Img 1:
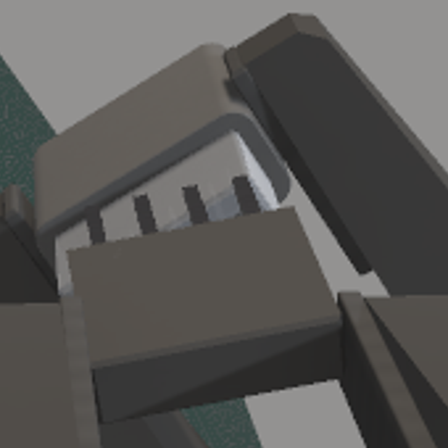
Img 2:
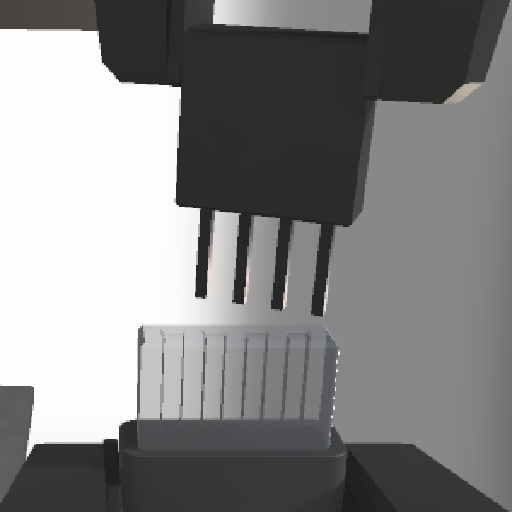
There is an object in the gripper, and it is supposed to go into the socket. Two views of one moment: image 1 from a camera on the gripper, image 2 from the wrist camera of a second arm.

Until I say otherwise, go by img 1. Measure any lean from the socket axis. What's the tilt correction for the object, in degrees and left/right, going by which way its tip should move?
3° right
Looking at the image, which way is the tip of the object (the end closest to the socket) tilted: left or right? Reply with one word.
left
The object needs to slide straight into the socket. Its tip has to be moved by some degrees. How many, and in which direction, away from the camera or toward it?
4 degrees, away from the camera.
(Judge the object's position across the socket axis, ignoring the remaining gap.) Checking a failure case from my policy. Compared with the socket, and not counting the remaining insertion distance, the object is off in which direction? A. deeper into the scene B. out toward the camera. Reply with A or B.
B
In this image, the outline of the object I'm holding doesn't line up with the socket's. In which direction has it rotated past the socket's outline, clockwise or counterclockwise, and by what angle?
Clockwise, 23°.
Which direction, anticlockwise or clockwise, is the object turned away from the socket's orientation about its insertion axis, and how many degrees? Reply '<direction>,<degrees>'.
clockwise,23
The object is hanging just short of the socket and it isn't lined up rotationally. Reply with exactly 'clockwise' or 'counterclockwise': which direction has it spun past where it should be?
clockwise
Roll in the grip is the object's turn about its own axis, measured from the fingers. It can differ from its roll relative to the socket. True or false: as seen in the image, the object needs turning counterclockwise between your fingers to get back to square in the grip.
False
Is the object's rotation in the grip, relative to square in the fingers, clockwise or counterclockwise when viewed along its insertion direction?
Counterclockwise
